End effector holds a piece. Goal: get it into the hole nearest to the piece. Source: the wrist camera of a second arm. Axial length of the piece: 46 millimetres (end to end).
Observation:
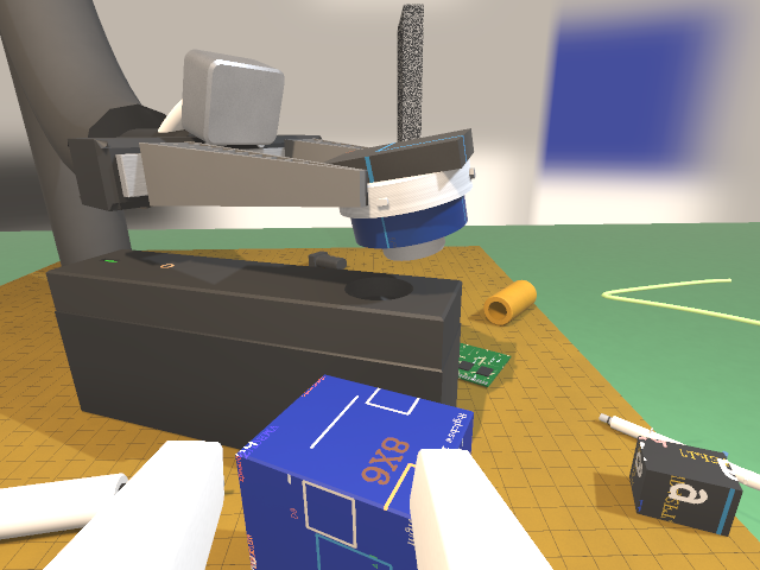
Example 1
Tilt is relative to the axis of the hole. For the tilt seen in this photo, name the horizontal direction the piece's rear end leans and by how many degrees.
Left, 11°

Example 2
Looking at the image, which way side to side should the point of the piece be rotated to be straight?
Left

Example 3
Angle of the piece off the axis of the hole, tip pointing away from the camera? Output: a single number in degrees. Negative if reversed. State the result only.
3

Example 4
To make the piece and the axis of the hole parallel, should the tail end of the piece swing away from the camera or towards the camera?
away
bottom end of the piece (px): x=414, y=249
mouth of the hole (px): x=379, y=287
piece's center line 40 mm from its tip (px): x=398, y=160
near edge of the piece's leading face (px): x=416, y=259
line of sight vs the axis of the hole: 70°
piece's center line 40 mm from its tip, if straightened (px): x=416, y=158
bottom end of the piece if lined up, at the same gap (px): x=378, y=250
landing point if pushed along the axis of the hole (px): x=414, y=287
